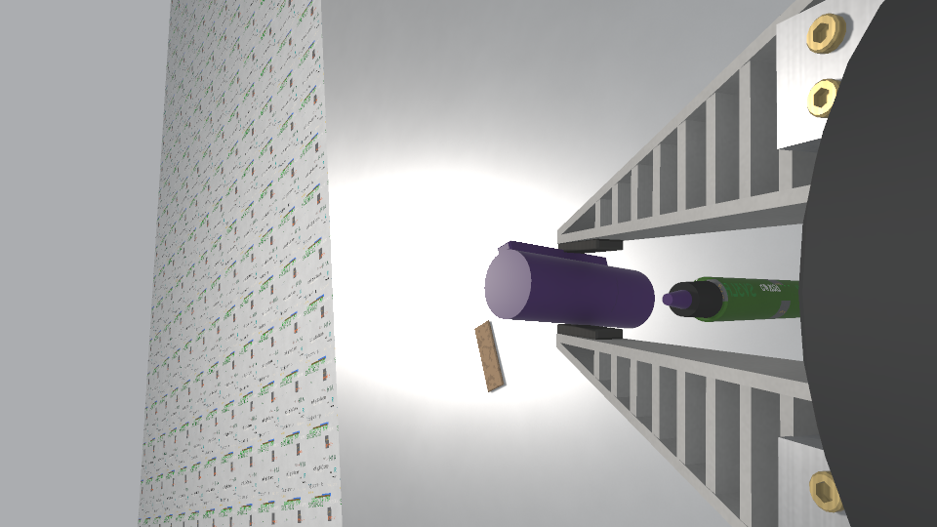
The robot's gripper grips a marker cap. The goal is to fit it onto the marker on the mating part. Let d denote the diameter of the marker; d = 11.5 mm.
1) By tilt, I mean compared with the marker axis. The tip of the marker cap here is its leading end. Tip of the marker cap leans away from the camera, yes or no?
No

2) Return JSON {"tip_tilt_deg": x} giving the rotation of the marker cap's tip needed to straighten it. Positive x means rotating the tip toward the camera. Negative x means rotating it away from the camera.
{"tip_tilt_deg": -2}

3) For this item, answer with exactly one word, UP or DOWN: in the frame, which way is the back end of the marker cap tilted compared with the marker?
UP

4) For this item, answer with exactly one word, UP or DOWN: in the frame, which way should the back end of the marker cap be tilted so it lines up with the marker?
DOWN

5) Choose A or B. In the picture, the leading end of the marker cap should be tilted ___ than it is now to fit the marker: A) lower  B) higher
B

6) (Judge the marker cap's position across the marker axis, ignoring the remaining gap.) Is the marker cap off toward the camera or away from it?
away

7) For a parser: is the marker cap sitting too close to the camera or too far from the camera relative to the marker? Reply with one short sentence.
It is too far from the camera.
